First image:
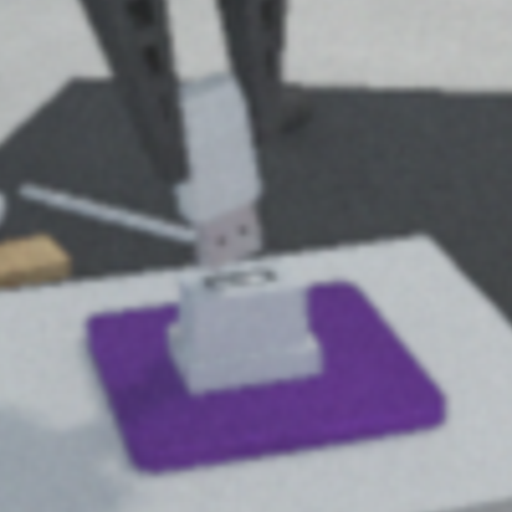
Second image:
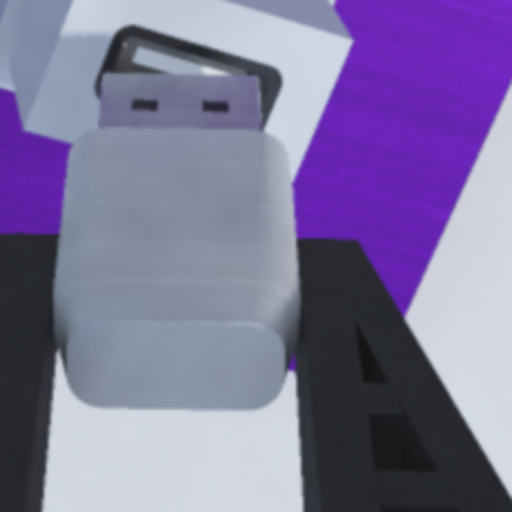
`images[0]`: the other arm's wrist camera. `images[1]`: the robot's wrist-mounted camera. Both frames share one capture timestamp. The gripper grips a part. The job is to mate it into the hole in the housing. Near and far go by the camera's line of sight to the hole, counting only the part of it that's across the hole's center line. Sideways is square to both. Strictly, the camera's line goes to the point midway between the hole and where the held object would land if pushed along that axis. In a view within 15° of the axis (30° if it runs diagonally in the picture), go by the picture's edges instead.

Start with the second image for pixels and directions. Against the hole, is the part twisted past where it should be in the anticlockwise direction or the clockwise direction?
anticlockwise
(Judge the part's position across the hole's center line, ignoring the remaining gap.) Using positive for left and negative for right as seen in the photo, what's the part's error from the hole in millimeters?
+1.0 mm
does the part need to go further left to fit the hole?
no
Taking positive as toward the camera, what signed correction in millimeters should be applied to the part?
-1.4 mm
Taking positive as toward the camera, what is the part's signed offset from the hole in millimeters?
+1.4 mm
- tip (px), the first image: [230, 256]
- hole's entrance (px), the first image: [240, 278]
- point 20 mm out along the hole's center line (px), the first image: [236, 185]
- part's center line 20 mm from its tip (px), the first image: [214, 168]
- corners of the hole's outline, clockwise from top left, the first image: [206, 278], [267, 270], [273, 279], [212, 287]
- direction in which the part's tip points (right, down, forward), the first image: [0.13, 0.91, 0.40]
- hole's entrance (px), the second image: [189, 84]
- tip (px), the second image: [180, 99]
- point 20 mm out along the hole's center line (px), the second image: [234, 194]
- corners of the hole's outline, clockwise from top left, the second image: [126, 34], [272, 78], [249, 133], [104, 91]
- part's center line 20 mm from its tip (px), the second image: [178, 226]
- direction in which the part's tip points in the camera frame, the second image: [0.01, -0.43, 0.90]
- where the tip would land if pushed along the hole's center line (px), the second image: [170, 74]
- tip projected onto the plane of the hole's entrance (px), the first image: [231, 279]
